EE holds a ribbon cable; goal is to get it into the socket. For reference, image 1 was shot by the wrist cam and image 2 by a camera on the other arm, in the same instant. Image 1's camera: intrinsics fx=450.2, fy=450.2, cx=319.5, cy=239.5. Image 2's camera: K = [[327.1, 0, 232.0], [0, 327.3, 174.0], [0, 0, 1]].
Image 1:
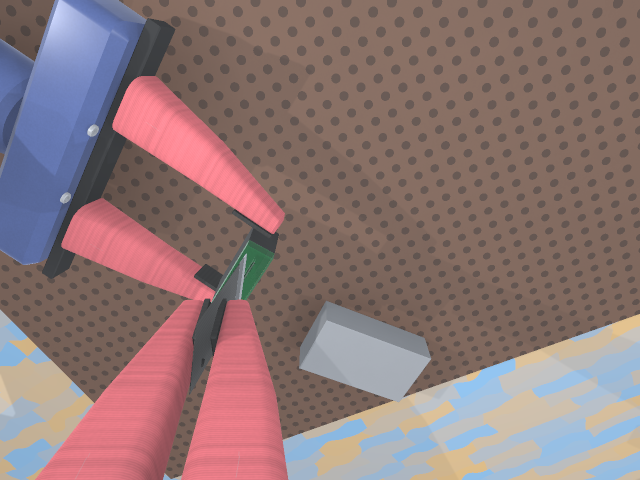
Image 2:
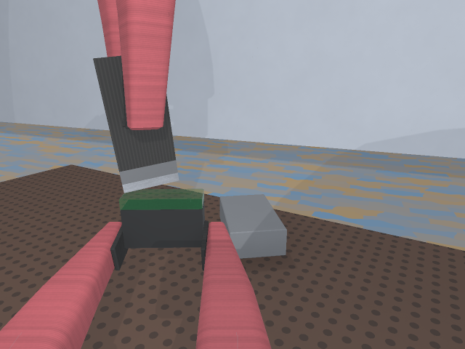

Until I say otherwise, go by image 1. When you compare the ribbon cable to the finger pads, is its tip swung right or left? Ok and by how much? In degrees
Right, 7°

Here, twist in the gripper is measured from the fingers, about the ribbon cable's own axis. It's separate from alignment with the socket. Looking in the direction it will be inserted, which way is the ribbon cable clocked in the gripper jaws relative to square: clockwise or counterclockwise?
Clockwise

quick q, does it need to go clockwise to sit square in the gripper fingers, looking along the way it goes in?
no

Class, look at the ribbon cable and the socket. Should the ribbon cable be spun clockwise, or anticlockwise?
clockwise

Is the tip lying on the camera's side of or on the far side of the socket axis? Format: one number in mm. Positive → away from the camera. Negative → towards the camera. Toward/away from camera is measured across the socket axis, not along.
-4

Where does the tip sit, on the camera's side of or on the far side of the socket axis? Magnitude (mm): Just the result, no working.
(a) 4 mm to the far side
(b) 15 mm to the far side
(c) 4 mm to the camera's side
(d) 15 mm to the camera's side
c

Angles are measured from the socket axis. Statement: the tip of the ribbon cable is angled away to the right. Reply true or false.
true

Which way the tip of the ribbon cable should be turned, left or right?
It should be turned to the left.

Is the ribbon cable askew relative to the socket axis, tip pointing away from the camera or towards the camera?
Away

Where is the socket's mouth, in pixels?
x=239, y=284

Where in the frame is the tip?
x=242, y=281

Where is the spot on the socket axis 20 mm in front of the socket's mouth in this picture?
x=230, y=313

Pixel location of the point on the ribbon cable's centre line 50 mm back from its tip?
x=197, y=352

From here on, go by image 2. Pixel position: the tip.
x=152, y=186

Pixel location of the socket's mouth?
x=162, y=193

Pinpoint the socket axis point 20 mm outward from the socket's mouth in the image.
x=159, y=149

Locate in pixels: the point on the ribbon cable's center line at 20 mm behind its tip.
x=144, y=143

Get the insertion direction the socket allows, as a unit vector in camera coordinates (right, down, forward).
[0.00, 0.95, 0.32]

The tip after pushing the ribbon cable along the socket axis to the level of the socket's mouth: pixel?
x=152, y=193

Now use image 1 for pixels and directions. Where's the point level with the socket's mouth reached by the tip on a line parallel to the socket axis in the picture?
x=244, y=276
